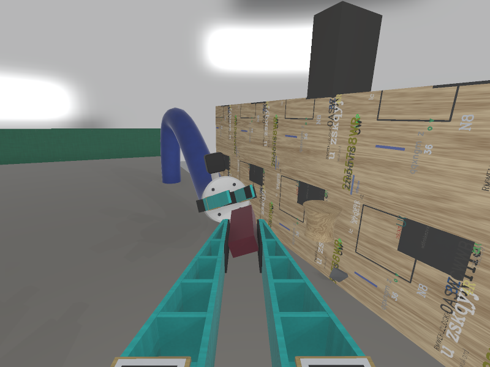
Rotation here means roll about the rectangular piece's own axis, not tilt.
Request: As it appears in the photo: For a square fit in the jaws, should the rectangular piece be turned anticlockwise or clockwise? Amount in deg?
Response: Clockwise, 18°
